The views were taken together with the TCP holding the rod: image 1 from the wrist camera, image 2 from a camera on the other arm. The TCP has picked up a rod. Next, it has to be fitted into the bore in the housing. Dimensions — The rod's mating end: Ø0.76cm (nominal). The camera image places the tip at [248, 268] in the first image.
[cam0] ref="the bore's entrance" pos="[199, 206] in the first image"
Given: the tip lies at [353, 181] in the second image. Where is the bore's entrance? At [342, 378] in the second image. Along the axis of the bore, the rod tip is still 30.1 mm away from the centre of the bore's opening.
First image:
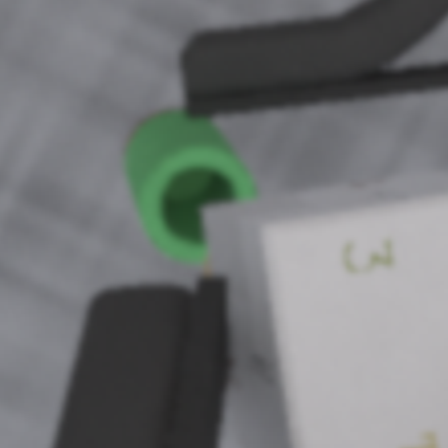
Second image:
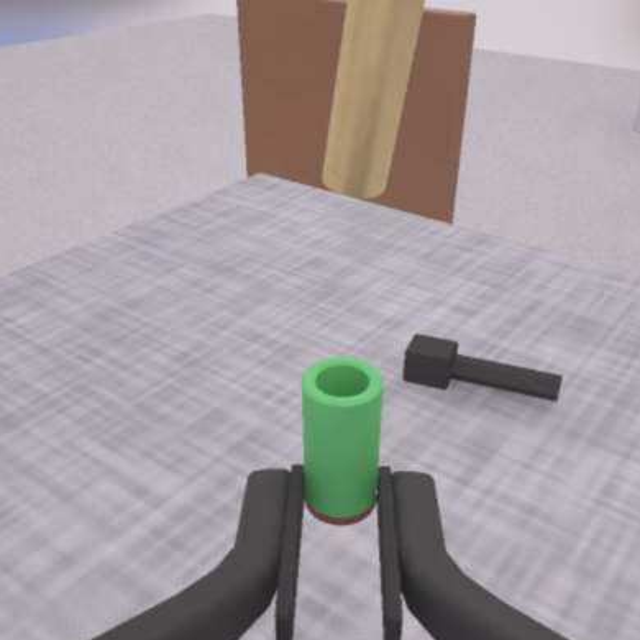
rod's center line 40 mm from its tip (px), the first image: [387, 328]
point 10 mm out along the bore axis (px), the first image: [210, 228]
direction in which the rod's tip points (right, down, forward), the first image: [-0.26, -0.01, 0.97]
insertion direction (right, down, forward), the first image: [-0.18, -0.17, 0.97]
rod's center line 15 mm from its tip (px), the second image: [377, 51]
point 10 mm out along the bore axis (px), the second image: [343, 320]
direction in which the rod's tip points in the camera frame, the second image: [-0.14, 0.71, 0.69]
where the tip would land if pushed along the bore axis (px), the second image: [349, 382]
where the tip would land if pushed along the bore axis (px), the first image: [208, 195]
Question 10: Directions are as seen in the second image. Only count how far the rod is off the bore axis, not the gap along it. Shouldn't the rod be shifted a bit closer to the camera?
No
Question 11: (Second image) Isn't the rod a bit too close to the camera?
Yes
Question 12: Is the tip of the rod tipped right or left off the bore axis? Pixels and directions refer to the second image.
left
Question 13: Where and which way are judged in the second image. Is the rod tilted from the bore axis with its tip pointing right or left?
left
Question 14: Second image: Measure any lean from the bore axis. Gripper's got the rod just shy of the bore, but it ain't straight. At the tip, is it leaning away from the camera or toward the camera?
Away
